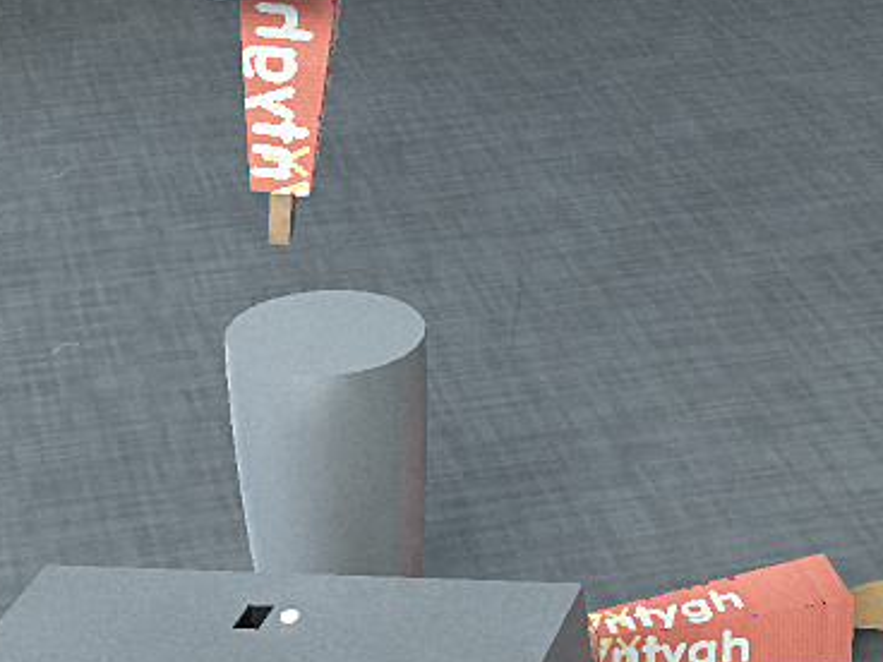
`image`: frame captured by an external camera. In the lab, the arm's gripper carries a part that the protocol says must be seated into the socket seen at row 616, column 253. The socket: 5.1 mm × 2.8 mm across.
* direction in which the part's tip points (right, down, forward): [-0.05, 0.86, 0.51]
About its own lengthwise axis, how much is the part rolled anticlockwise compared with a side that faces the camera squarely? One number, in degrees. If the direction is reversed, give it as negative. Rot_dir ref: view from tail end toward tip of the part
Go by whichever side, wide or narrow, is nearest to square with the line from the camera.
-6
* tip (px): (281, 236)
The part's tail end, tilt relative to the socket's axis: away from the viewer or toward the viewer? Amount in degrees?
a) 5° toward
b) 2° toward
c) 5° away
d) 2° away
a
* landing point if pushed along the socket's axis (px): (345, 617)
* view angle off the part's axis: 65°
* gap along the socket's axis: 45.6 mm
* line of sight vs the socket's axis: 62°
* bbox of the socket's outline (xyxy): [234, 604, 273, 628]
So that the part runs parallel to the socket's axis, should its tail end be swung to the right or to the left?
left
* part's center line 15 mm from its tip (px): (288, 101)
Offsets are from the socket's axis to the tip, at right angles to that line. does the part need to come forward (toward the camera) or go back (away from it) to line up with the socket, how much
back, 4.0 mm
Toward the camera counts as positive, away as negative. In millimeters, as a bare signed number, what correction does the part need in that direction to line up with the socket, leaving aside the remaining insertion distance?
-4.0
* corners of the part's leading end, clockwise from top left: (273, 226), (294, 228), (289, 246), (267, 244)
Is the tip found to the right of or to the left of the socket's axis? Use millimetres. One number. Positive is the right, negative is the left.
10.0
